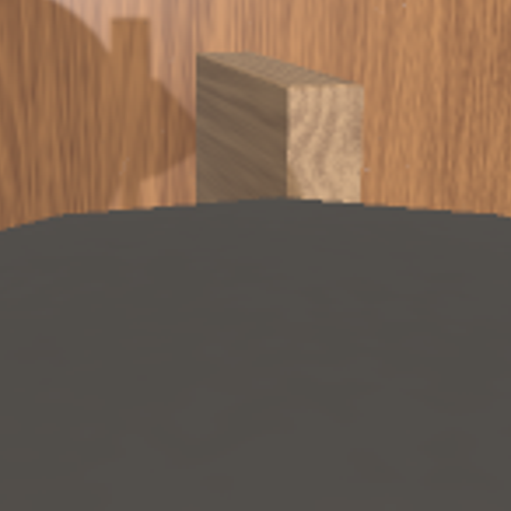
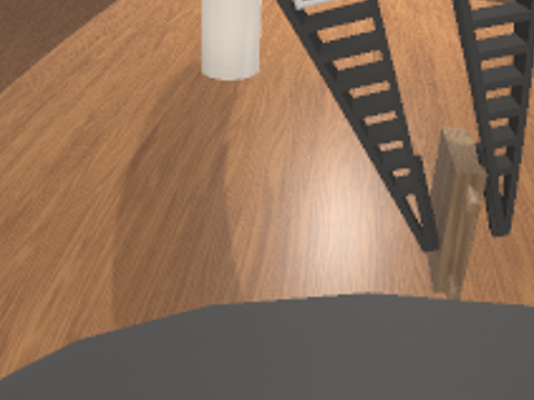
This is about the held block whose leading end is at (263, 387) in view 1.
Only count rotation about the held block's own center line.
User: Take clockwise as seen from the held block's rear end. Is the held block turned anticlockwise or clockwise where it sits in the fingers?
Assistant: anticlockwise

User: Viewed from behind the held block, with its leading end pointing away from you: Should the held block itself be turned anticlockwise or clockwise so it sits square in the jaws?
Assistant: clockwise

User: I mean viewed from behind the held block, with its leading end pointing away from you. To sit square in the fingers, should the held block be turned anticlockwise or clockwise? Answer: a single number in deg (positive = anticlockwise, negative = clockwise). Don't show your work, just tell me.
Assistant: -19

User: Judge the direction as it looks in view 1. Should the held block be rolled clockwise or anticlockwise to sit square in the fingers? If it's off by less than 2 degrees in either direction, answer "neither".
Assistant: clockwise
